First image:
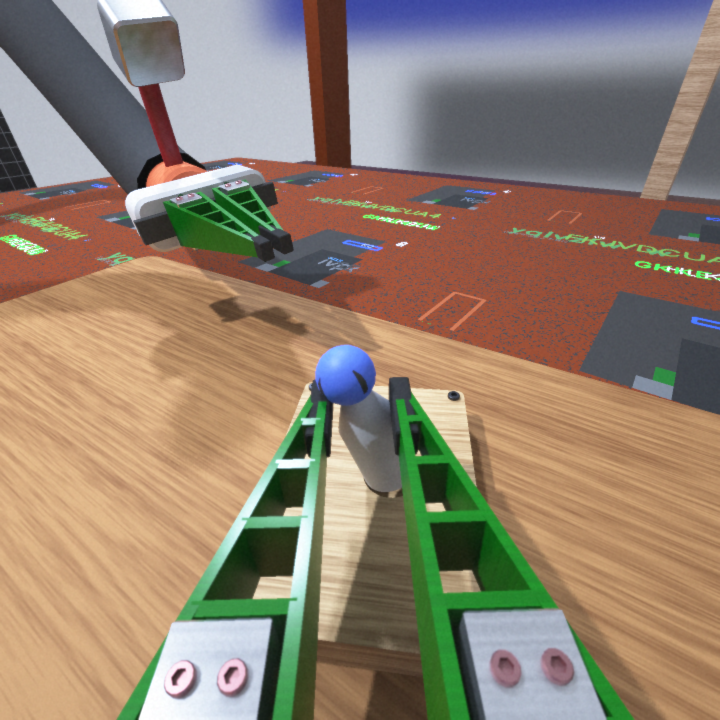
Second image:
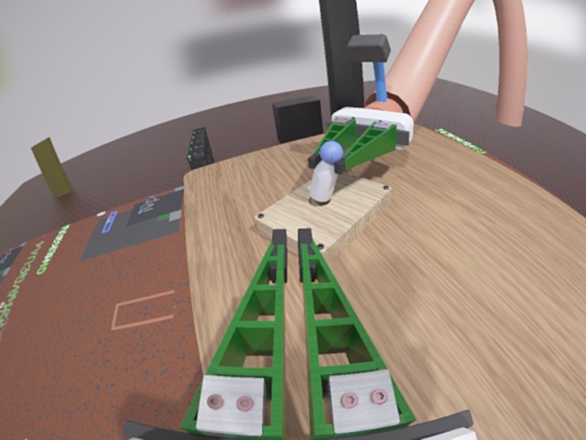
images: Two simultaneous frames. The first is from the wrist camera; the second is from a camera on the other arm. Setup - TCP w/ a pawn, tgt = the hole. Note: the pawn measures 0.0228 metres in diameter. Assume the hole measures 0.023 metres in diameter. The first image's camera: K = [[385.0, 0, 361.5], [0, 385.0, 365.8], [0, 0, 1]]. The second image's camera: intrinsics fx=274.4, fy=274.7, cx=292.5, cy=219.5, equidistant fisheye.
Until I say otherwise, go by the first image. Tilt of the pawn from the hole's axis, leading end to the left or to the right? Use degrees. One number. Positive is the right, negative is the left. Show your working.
Leading end at (390, 468)
50 mm back along its center line: (346, 376)
If it were straight, that would be at (394, 369)
The difference has a component of 47.6 px to the left
At about 2.97 px/mm, that's 47.6 / 2.97 = 16.0 mm
Its upper end leans asin(16.0 / 50) = 19° that way, so its leading end points to the right
Final answer: 19
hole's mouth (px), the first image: (390, 474)
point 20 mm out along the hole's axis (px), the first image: (391, 441)
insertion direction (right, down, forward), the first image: [0.02, 0.81, 0.58]
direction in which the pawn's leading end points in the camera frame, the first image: [0.34, 0.77, 0.54]
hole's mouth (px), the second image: (319, 200)
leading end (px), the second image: (320, 194)
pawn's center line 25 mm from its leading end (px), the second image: (325, 174)
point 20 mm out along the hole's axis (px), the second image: (318, 182)
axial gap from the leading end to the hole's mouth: 6.0 mm
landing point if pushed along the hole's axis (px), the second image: (320, 199)
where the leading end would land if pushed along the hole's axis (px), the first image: (390, 478)

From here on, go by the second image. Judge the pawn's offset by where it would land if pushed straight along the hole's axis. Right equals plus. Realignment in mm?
-1.1 mm

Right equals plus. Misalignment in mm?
1.1 mm
